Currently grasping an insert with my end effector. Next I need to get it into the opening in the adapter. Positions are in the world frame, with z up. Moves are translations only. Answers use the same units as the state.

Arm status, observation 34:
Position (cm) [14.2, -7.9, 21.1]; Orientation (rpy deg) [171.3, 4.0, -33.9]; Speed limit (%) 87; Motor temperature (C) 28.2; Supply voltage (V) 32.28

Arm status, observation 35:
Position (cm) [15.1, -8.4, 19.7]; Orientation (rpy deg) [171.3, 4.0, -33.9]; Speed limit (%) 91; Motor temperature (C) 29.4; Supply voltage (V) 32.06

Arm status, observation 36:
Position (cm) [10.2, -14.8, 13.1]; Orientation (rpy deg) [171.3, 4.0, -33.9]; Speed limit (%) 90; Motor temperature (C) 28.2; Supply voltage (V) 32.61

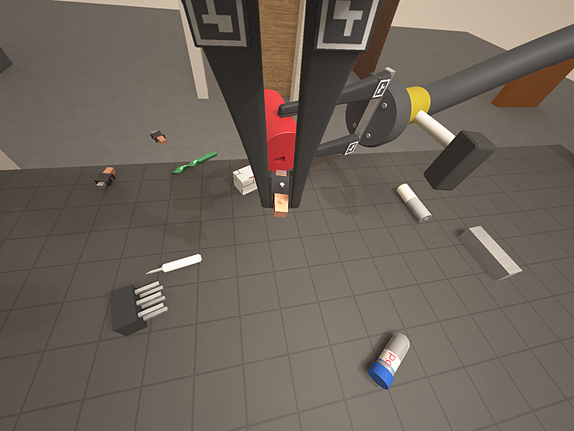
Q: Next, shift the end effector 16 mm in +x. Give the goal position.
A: [11.8, -14.8, 13.1]
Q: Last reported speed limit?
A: 90%
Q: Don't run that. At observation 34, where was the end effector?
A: [14.2, -7.9, 21.1]
